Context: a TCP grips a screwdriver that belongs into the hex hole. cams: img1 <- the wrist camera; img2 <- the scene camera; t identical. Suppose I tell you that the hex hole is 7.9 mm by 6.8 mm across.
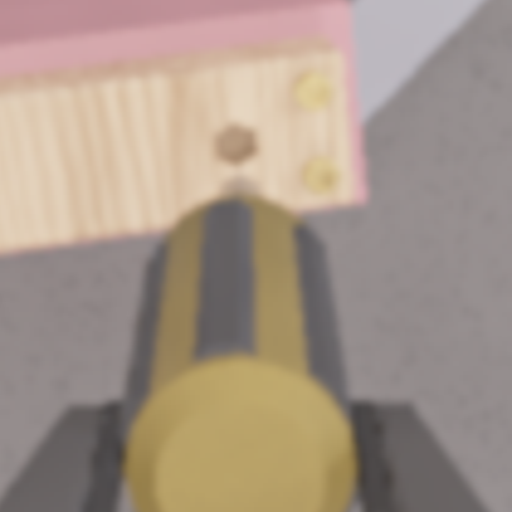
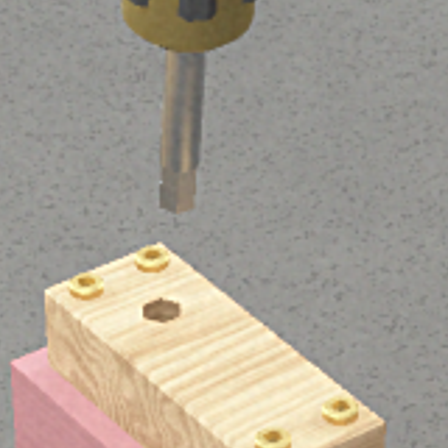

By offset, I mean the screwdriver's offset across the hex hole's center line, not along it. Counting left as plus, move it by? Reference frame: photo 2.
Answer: 3.3 mm
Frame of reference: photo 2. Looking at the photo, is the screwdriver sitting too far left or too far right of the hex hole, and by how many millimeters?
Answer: Too far right, 3.3 mm
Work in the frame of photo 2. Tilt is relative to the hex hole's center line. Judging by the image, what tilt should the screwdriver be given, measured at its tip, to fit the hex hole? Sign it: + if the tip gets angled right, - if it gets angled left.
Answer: 4°
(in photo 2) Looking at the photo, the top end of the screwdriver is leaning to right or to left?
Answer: right
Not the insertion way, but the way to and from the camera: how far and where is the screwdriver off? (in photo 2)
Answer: 1.6 mm too close to the camera
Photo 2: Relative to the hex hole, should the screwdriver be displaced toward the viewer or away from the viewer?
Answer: Away from the viewer
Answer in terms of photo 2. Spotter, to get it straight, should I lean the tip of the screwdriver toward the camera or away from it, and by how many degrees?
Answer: Toward the camera, 7°
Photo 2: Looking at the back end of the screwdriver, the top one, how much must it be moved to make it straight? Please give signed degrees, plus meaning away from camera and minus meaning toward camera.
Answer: +7°
